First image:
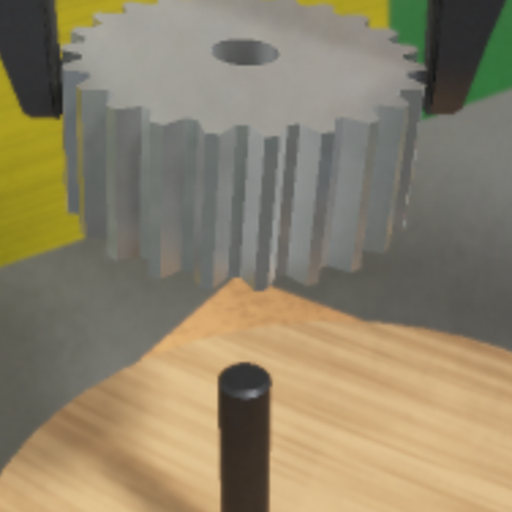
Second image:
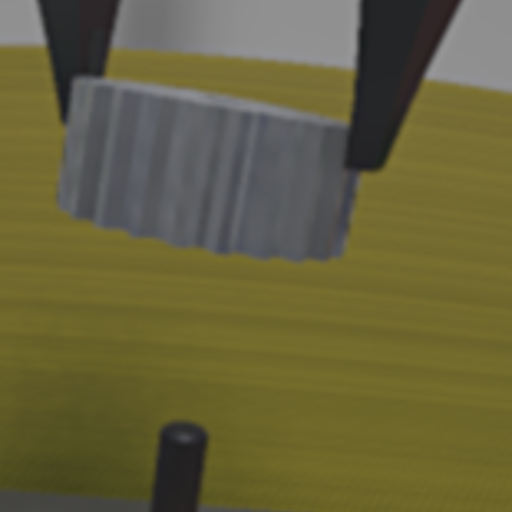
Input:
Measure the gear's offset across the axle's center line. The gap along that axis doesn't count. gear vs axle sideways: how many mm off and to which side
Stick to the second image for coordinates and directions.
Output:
2.0 mm, left

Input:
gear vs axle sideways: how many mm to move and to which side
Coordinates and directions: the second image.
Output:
2.0 mm, right

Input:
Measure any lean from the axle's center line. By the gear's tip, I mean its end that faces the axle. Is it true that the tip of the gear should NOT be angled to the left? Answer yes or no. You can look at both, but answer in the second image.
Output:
yes

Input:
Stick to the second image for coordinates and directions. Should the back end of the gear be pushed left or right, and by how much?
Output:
Left, 3°

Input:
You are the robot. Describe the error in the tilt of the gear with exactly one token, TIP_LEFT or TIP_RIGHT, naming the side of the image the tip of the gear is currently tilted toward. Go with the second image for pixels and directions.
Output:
TIP_LEFT

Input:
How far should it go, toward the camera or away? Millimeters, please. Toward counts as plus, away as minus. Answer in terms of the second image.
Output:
-1.1 mm

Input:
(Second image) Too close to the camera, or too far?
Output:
Too close.

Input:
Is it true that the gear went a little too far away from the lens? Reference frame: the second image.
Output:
No
